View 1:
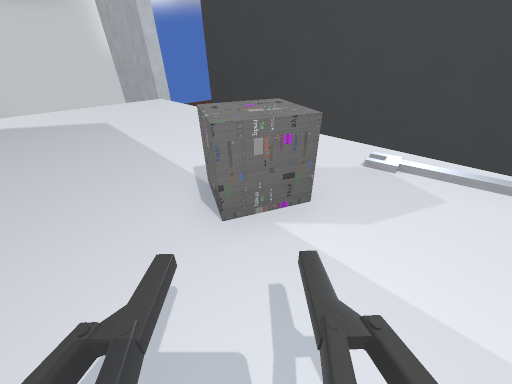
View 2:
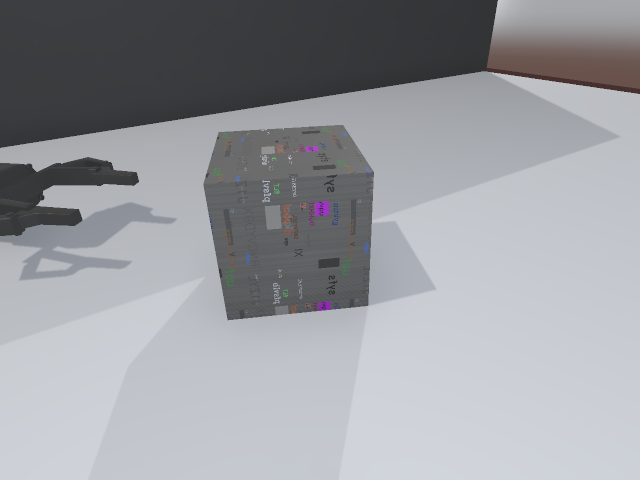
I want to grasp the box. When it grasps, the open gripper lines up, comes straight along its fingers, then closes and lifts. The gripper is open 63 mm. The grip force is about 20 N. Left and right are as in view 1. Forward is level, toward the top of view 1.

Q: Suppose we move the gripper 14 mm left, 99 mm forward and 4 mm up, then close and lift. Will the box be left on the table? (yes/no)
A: yes

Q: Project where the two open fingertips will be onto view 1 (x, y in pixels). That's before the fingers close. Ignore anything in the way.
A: [193, 170] and [264, 169]

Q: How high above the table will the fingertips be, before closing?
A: 50 mm
